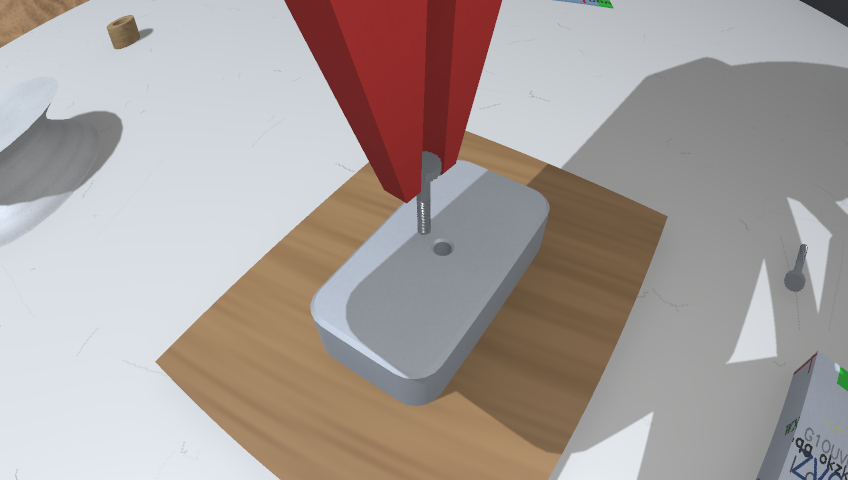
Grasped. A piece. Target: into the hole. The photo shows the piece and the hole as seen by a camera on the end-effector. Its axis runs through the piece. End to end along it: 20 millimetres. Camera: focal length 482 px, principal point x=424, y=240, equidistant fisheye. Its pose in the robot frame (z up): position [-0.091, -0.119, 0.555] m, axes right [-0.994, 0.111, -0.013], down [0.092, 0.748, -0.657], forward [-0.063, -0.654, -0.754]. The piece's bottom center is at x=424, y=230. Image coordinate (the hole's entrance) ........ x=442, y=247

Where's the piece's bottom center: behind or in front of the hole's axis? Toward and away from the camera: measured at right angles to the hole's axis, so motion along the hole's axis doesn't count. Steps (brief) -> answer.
Bottom at x=424, y=230, hole at x=442, y=247
Gap along the axis ≈ 2.0 mm
Pushed straight in, it lands at x=424, y=236
Its miss has a component of 10.5 px away from the viewer
Scale that way ≈ 3.38 px/mm
Offset = 10.5 / 3.38 = 3.1 mm
Answer: behind

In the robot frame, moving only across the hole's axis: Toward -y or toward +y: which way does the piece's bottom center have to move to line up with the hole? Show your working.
Move to the right ≈ 4.1 mm, along [-0.99, 0.13, 0.00]
Move away from the viewer ≈ -3.1 mm, along [-0.13, -0.99, 0.00]
y: 4.1 × 0.13 + -3.1 × -0.99 = 3.6 mm
Answer: +y

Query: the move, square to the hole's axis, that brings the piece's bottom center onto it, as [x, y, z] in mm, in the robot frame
[-3.7, 3.6, 0.0]

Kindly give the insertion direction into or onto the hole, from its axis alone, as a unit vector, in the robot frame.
[0.00, 0.00, -1.00]

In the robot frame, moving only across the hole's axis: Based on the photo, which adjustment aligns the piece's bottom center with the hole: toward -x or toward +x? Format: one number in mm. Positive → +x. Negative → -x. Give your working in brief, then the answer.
Move to the right ≈ 4.1 mm, along [-0.99, 0.13, 0.00]
Move away from the viewer ≈ -3.1 mm, along [-0.13, -0.99, 0.00]
x: 4.1 × -0.99 + -3.1 × -0.13 = -3.7 mm
Answer: -3.7

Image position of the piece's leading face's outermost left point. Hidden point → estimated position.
x=417, y=230

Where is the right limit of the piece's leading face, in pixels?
x=430, y=230

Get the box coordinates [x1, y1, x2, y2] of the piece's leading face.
[417, 225, 430, 235]

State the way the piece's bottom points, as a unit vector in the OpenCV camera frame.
[0.01, 0.66, 0.75]

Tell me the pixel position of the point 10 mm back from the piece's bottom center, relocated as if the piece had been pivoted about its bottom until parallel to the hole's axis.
x=423, y=198

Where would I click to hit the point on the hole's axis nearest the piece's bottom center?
x=442, y=241

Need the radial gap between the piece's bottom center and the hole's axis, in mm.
5.2 mm
